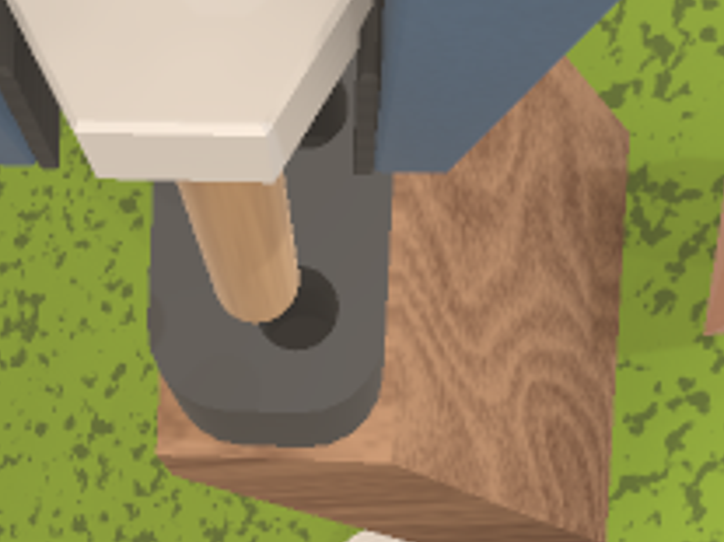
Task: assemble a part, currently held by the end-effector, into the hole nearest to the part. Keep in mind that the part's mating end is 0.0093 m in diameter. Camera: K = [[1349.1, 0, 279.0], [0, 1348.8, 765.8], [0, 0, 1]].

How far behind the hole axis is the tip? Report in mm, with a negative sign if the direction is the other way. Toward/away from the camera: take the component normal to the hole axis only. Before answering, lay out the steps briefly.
Tip at [257, 282], hole at [296, 308]
Gap along the axis ≈ 22.9 mm
Pushed straight in, it lands at [271, 340]
Its miss has a component of 25.2 px toward the viewer
Scale that way ≈ 7.94 px/mm
Offset = 25.2 / 7.94 = 3.2 mm
=> -3.2
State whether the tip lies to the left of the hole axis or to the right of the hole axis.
left
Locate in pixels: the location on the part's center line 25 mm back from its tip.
[235, 196]
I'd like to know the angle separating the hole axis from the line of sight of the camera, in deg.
17°
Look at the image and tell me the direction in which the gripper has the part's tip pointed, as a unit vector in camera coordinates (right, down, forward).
[0.06, -0.04, 1.00]
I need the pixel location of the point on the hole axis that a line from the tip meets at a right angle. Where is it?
[286, 246]
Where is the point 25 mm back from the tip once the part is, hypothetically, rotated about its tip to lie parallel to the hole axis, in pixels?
[235, 196]
